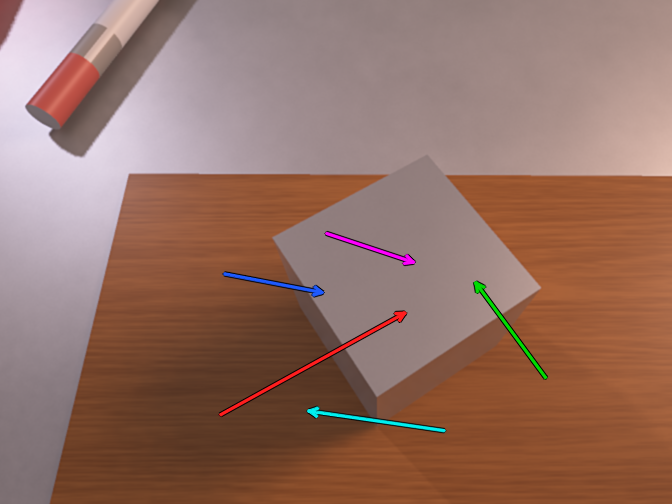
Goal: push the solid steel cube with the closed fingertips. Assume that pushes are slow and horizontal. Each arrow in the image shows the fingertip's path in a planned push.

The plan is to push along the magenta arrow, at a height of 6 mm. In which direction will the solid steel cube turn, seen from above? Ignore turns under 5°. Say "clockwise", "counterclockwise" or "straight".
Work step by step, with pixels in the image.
The push goes from (326, 233) to (413, 262).
In the image, it goes mostly right.
The center of mass is at (400, 299). Projected to the push's height, it's at (397, 321).
The push's line passes above the center of mass.
Pushing right, above the center of mass, turns it clockwise.
Answer: clockwise
